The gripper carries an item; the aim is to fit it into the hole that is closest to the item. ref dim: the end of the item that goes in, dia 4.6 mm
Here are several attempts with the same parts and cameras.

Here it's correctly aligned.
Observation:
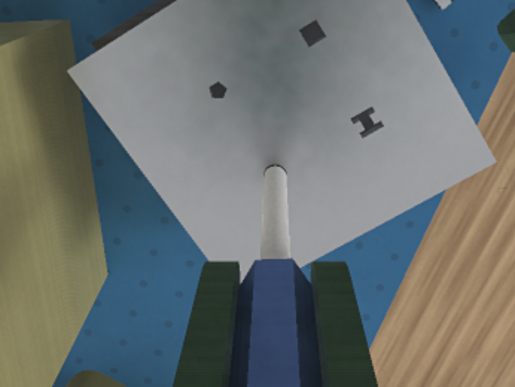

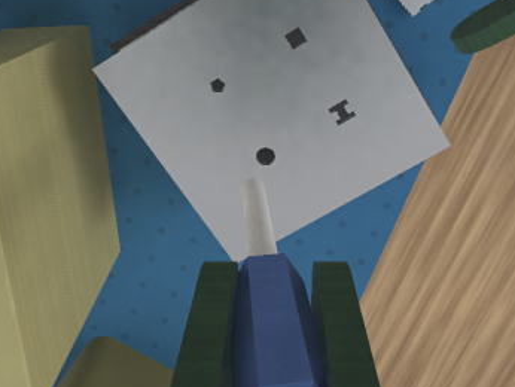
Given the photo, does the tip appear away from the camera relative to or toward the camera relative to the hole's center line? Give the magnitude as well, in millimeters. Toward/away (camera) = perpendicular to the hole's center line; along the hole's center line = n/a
Toward, 2.0 mm

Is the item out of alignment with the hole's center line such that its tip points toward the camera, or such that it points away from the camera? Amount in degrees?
Away, 6 degrees

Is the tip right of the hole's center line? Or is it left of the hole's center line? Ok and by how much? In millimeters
Left, 2.3 mm

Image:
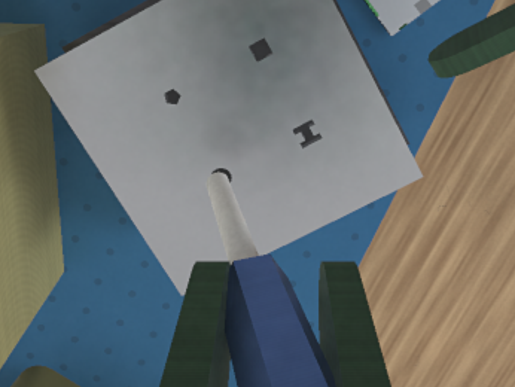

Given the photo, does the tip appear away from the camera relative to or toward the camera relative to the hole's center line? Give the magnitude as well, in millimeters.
Toward, 3.6 mm

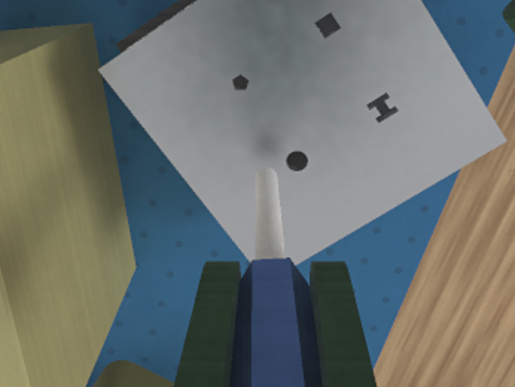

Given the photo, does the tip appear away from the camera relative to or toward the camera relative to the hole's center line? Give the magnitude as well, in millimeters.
Away, 0.2 mm

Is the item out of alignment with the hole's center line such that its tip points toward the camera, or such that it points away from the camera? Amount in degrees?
0 degrees

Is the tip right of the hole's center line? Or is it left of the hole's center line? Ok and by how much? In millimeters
Left, 6.7 mm
